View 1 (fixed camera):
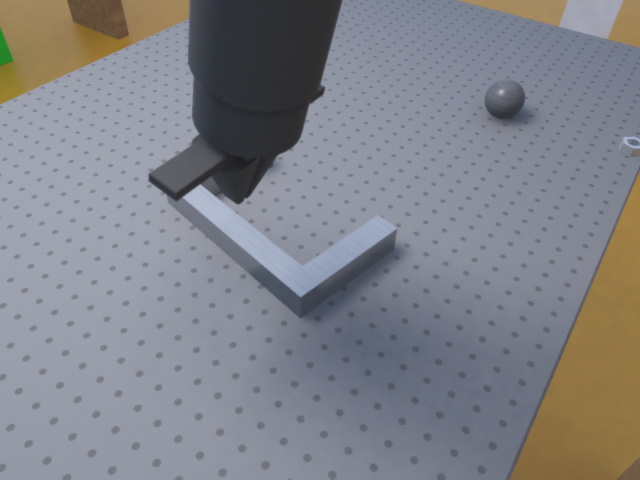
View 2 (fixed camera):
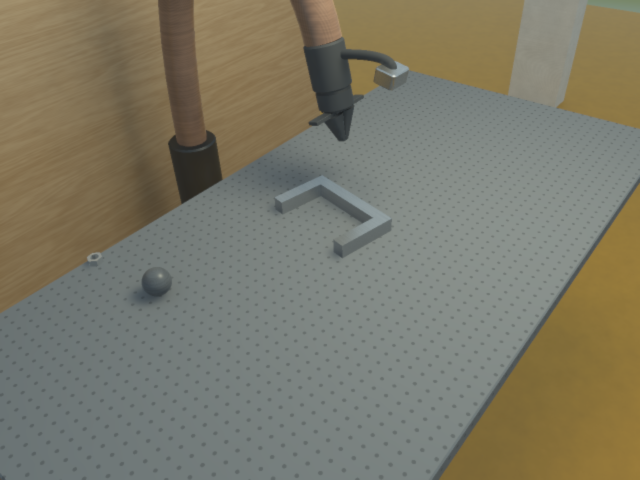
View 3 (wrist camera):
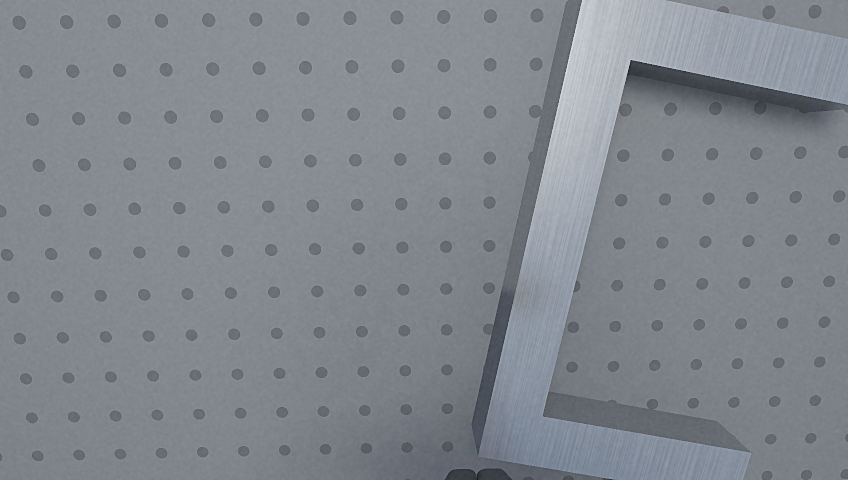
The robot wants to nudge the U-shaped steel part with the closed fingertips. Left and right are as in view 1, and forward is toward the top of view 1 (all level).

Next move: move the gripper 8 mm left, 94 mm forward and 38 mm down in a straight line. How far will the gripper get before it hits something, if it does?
All the way
